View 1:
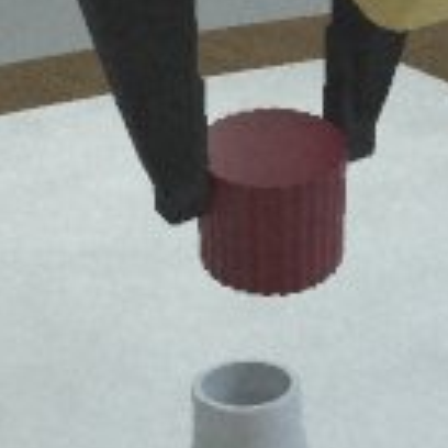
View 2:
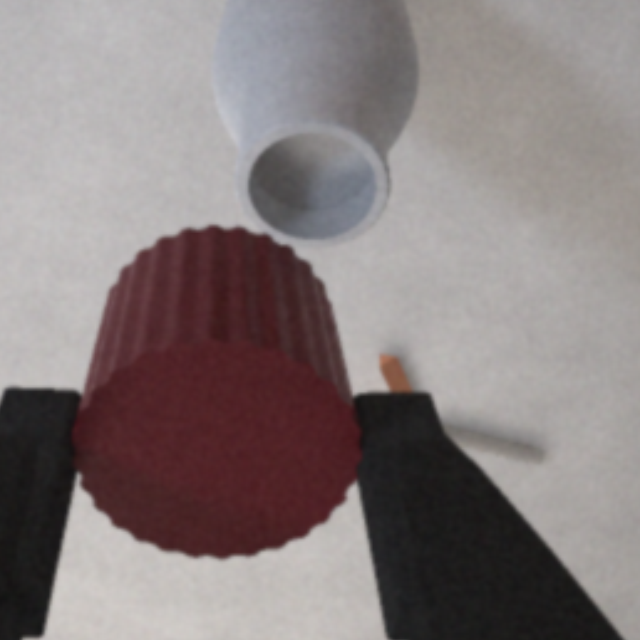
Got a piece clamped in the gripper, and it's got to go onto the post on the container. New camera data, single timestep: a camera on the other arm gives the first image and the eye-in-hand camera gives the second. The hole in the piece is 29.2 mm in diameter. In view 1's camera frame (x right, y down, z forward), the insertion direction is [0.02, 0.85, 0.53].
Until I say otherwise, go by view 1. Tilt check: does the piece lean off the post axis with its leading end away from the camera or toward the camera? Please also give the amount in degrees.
Away, 14°

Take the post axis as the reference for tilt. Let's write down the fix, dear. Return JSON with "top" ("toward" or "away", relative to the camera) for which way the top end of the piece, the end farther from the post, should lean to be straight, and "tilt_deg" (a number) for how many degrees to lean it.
{"top": "away", "tilt_deg": 14}

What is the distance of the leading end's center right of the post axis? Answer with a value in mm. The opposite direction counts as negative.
8

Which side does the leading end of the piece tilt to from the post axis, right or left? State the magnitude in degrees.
Left, 1°

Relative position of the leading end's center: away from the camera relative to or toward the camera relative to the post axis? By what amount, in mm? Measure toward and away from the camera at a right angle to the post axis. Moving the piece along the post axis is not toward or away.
Away, 13 mm

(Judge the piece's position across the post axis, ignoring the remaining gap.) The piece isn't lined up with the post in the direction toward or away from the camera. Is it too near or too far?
Too far
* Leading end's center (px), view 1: (271, 251)
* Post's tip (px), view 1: (246, 383)
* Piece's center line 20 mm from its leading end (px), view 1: (270, 183)
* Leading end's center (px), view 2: (218, 330)
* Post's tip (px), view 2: (312, 188)
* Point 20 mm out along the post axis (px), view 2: (309, 260)
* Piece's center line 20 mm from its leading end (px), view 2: (217, 409)
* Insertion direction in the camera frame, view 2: [0.10, -0.62, 0.78]
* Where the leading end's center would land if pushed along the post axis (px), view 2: (236, 217)
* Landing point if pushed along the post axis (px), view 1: (275, 357)

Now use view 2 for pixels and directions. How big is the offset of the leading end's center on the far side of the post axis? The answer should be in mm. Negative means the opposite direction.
8

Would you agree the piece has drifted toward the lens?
No

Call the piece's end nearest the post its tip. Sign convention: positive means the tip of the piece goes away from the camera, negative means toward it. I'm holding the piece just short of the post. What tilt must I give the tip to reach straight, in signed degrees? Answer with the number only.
-13
